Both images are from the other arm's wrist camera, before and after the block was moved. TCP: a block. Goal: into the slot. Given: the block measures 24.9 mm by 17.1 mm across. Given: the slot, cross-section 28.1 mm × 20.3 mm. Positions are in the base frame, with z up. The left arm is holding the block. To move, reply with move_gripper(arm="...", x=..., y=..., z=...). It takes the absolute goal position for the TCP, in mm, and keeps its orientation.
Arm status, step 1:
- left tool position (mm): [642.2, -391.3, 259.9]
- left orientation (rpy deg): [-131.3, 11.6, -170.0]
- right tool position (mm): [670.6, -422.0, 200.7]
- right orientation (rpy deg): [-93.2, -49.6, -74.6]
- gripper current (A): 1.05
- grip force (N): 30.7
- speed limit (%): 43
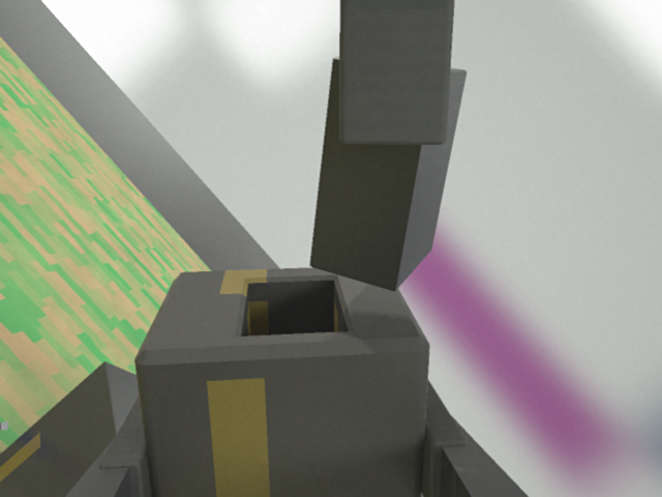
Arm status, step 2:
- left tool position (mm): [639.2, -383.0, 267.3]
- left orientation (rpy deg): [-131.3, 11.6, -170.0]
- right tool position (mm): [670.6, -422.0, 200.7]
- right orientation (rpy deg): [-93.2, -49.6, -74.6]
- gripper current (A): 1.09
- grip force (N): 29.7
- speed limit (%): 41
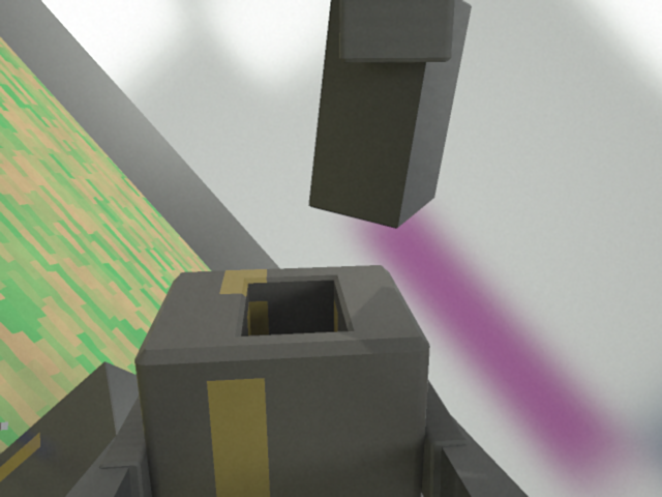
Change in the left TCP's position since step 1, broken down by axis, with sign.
[-3.0, 8.3, 7.4]
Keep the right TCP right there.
move_gripper(arm="right", x=670.6, y=-422.0, z=200.7)
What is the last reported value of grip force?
29.7 N
